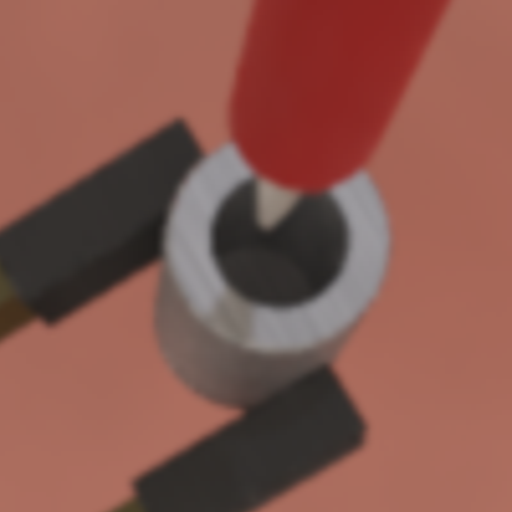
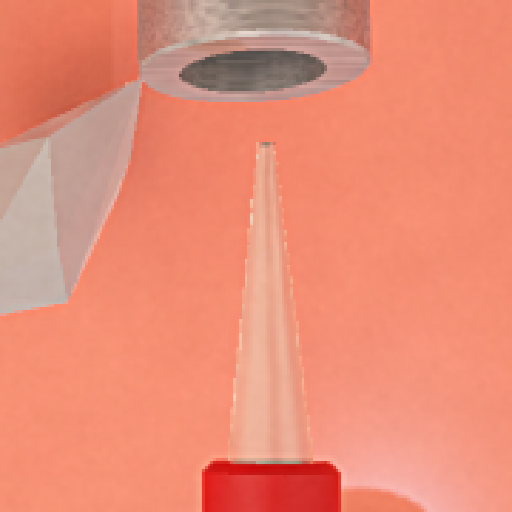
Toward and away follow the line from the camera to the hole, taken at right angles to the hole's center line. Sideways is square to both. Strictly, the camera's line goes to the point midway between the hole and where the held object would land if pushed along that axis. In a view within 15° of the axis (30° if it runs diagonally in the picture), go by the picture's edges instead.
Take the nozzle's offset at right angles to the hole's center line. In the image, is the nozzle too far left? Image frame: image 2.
No

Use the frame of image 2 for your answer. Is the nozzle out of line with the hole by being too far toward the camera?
Yes
